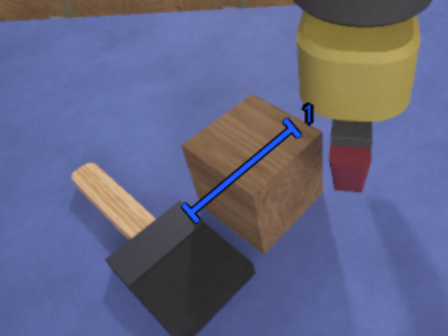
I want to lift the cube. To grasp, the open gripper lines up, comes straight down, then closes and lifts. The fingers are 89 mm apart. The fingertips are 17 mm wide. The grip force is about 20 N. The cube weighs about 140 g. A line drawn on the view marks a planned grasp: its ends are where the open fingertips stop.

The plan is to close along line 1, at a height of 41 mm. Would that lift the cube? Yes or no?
Yes
